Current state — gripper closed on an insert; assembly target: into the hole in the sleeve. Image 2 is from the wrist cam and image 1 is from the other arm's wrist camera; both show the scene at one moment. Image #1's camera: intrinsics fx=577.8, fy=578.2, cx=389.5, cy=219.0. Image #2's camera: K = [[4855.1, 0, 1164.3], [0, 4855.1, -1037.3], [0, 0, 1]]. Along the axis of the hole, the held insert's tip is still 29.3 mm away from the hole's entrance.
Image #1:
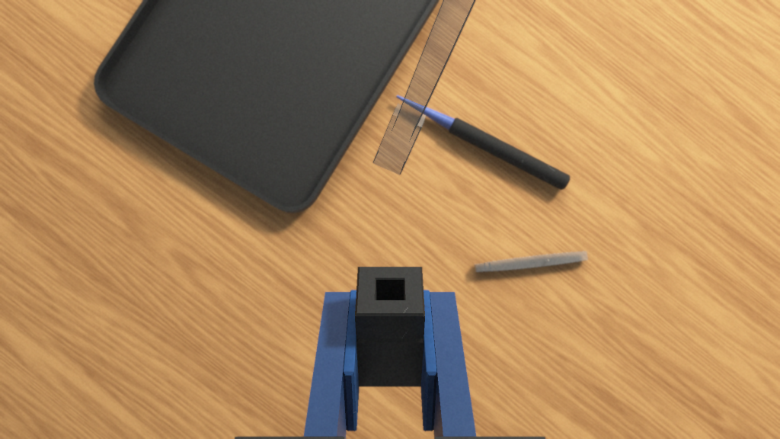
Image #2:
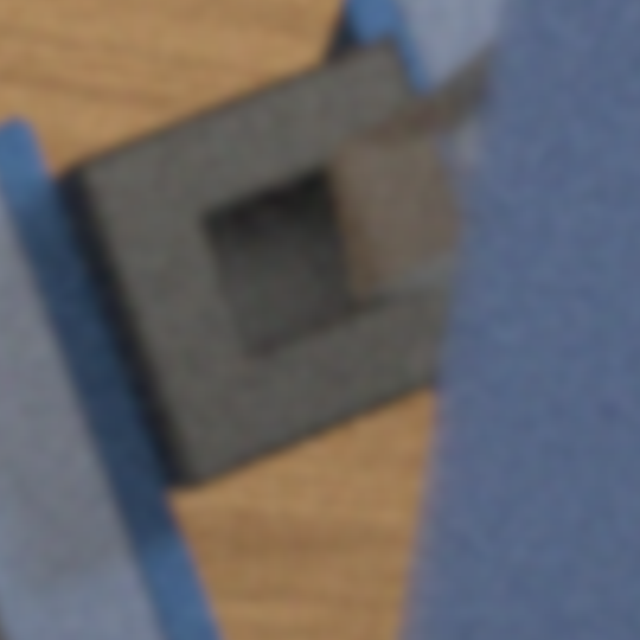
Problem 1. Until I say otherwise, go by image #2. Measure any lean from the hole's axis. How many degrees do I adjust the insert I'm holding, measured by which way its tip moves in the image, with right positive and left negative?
17°

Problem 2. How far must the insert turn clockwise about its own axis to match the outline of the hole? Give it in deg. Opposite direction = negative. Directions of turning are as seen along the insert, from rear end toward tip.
-12

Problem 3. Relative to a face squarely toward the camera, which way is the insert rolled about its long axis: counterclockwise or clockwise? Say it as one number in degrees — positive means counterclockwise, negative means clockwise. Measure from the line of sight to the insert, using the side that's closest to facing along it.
-19

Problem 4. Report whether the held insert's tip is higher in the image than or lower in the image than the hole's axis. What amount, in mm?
0.1 mm lower
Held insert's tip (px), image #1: [388, 162]
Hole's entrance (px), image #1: [389, 288]
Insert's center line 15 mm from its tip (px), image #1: [425, 79]
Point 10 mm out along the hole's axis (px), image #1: [389, 251]
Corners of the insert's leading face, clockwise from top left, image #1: [378, 150], [404, 162], [400, 175], [372, 163]
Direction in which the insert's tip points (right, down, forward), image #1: [-0.35, 0.76, 0.55]
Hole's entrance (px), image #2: [295, 257]
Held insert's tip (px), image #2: [405, 216]
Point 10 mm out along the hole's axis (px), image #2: [331, 244]
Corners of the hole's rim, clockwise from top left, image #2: [203, 217], [338, 162], [387, 296], [253, 354]
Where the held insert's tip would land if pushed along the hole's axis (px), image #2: [291, 258]
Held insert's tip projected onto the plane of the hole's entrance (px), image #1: [389, 288]

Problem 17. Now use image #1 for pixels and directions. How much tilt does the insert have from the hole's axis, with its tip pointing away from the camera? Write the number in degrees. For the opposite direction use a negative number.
-4
